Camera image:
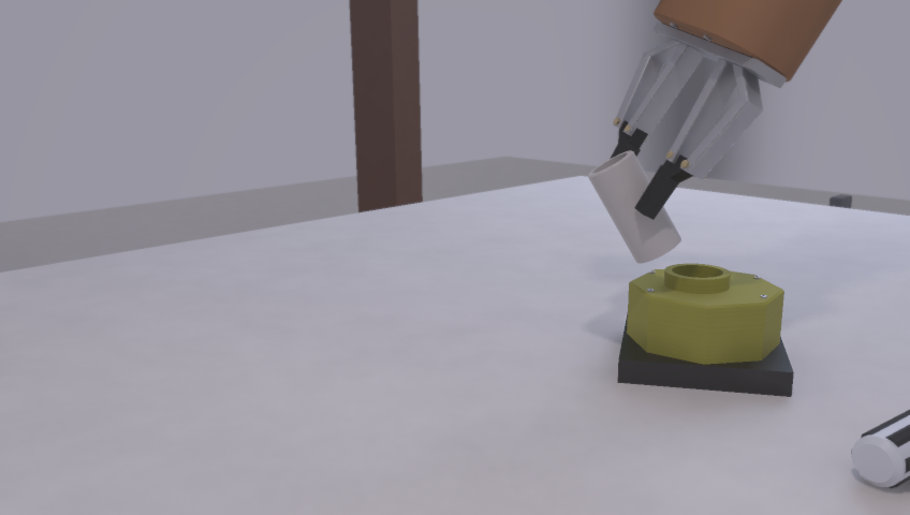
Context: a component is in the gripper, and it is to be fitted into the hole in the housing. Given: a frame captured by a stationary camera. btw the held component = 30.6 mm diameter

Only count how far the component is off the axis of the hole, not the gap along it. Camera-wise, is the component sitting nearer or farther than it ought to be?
nearer

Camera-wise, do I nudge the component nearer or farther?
farther

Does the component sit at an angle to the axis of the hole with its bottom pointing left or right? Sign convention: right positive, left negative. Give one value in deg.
+30

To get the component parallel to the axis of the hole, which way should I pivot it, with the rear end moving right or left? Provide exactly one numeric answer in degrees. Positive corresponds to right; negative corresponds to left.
+30

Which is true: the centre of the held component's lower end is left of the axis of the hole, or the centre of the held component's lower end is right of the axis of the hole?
Left

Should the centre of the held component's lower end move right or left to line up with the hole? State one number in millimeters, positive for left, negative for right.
-24.1
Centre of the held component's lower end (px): [658, 250]
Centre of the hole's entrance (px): [697, 271]
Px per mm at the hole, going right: 1.6
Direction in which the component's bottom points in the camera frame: [0.51, 0.84, 0.16]
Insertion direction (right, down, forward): [0.01, 0.97, 0.25]

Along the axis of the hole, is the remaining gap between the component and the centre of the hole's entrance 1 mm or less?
No
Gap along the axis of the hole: 18.6 mm
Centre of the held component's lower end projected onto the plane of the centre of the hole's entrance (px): [657, 279]
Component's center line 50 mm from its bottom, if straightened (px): [662, 168]
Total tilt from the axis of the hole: 30°
